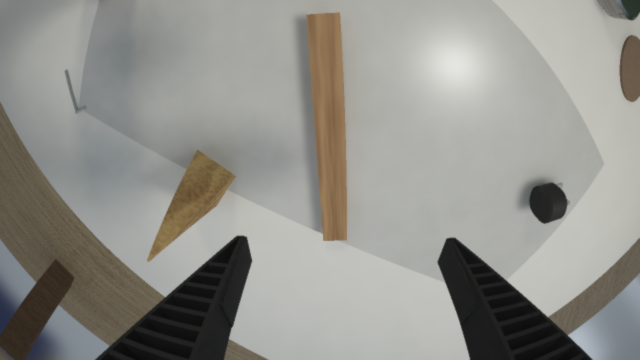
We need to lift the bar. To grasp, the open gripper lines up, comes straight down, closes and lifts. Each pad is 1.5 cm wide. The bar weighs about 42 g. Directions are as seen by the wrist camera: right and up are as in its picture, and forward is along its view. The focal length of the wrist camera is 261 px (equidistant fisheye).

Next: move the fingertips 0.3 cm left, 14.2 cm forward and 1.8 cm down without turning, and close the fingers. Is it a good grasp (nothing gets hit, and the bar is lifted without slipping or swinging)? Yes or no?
Yes

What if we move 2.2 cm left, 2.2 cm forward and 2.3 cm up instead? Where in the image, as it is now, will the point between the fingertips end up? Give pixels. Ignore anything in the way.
(299, 195)

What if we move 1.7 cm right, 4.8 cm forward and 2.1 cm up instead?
(368, 195)
